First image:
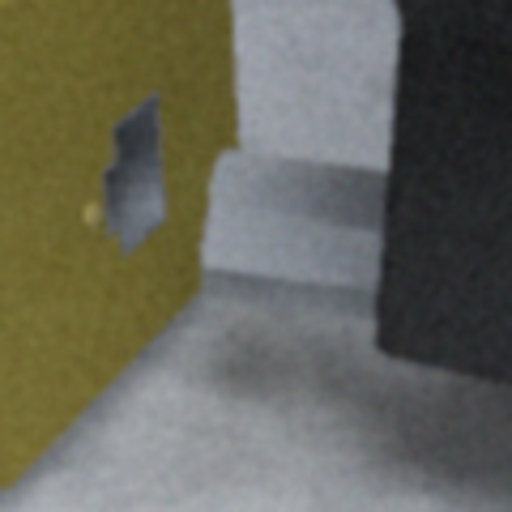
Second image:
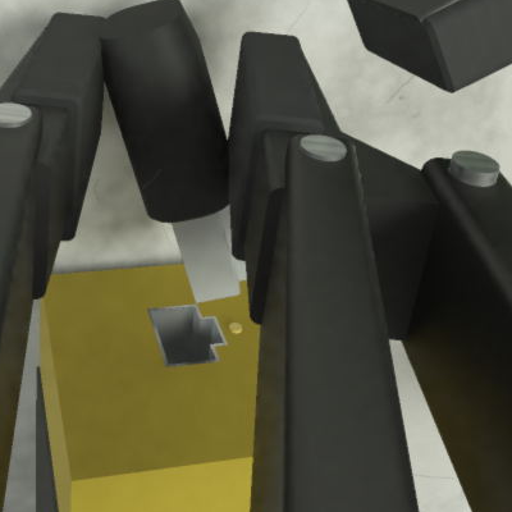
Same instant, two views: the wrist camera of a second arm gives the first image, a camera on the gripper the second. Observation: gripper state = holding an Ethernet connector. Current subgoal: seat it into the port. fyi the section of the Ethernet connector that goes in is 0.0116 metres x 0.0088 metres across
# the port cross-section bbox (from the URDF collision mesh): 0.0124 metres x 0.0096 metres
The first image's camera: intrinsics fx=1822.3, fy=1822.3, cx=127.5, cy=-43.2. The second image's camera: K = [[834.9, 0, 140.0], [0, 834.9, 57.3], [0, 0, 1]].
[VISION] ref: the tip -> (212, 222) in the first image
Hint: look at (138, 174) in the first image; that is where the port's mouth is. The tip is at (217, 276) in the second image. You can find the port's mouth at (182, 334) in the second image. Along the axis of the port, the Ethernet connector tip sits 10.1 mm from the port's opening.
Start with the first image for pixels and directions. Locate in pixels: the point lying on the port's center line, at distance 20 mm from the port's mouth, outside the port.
(340, 214)
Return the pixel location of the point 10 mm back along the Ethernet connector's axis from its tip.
(327, 237)
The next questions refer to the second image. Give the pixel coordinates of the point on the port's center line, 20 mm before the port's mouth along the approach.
(191, 224)
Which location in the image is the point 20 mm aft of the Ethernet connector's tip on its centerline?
(183, 162)
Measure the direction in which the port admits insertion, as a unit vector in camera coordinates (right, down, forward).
[-0.05, 0.93, 0.37]
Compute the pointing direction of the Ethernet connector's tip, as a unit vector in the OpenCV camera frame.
[0.28, 0.91, 0.32]
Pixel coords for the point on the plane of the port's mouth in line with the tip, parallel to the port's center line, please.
(212, 329)
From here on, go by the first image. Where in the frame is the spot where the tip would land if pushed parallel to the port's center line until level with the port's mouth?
(111, 201)
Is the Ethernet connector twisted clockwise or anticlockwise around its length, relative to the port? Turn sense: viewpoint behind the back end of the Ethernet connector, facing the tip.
clockwise
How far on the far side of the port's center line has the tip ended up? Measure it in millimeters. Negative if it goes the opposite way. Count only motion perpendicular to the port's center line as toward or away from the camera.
-4.1
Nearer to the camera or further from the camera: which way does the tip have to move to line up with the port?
further
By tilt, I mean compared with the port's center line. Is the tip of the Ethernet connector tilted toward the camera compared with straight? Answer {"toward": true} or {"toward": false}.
{"toward": true}
